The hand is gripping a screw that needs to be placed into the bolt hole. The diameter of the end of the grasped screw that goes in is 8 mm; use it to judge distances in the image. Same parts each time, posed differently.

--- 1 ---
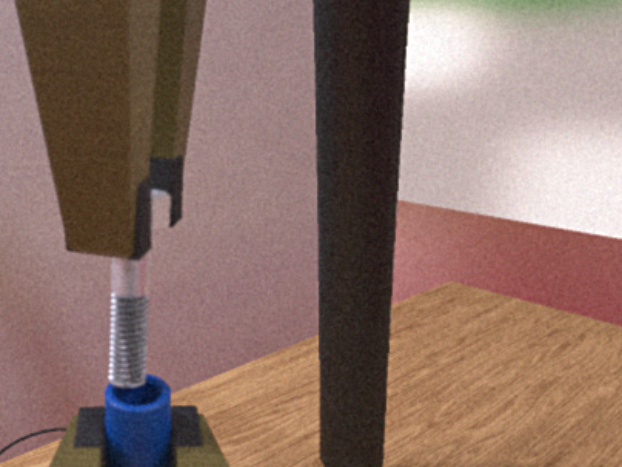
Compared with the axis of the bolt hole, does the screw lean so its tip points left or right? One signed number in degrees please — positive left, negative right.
3
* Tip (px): [127, 380]
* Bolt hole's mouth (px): [137, 390]

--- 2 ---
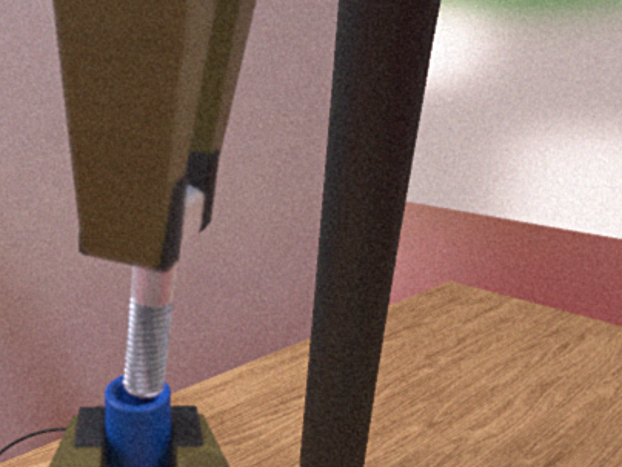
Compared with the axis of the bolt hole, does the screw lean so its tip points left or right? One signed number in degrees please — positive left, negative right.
5
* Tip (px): [143, 385]
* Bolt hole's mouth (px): [137, 390]

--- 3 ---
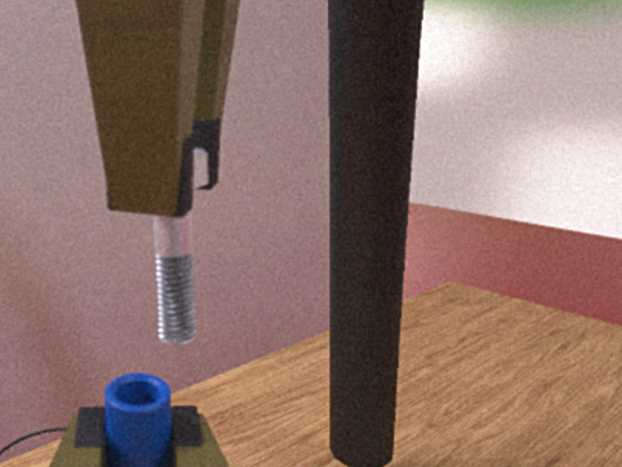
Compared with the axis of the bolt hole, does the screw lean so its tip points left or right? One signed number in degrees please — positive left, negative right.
-3
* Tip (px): [177, 338]
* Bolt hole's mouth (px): [137, 390]

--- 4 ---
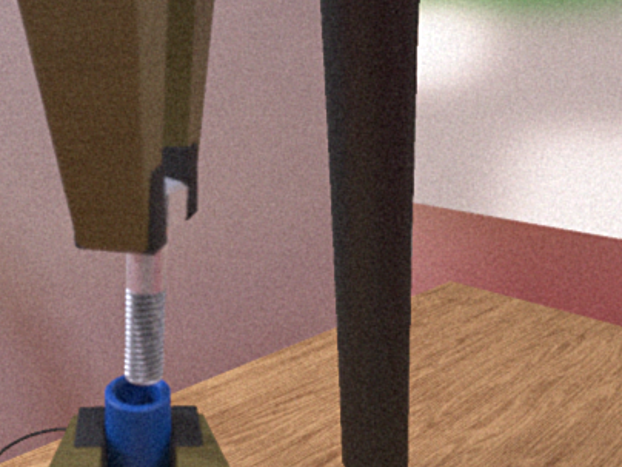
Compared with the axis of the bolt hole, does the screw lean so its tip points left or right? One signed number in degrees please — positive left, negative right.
1
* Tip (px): [144, 376]
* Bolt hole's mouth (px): [137, 390]

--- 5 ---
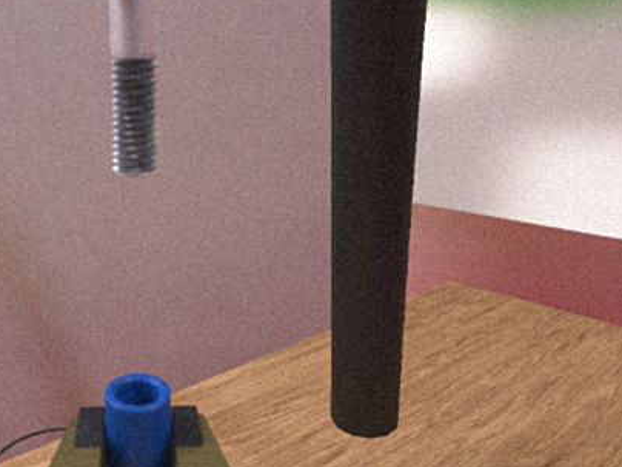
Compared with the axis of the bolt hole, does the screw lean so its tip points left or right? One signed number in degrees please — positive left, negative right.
0
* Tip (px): [135, 172]
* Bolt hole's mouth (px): [137, 390]

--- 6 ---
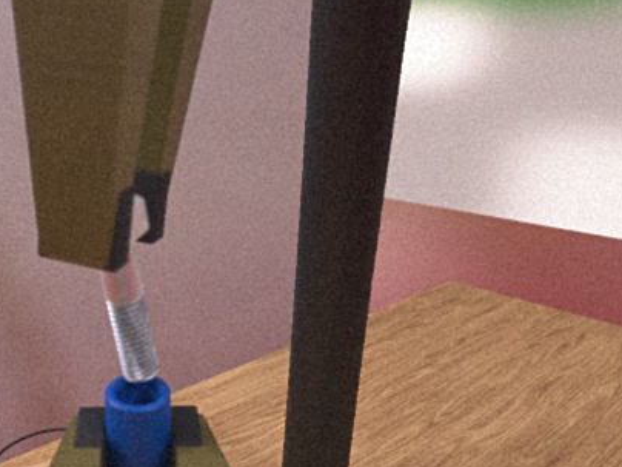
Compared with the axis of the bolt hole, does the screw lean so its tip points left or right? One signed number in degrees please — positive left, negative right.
-9
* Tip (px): [141, 371]
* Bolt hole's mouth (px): [137, 390]

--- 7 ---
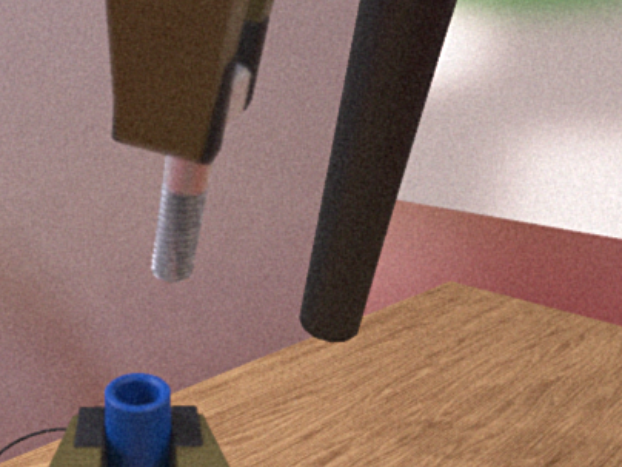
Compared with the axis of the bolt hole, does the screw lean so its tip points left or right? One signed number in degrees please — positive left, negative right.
6
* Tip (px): [171, 271]
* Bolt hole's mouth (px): [137, 390]

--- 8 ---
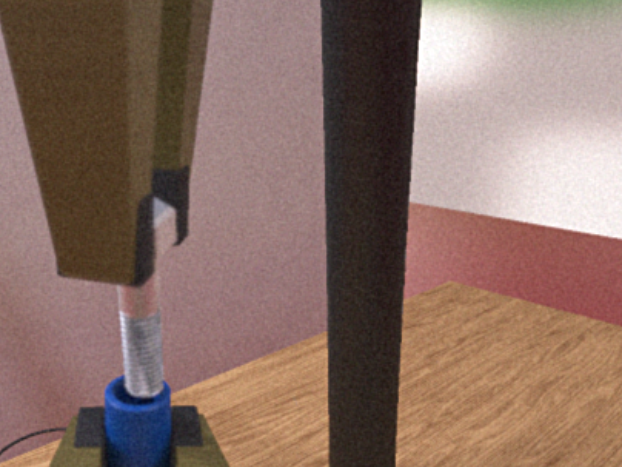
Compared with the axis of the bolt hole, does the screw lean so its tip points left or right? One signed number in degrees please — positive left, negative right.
-3
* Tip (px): [144, 385]
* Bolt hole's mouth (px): [137, 390]
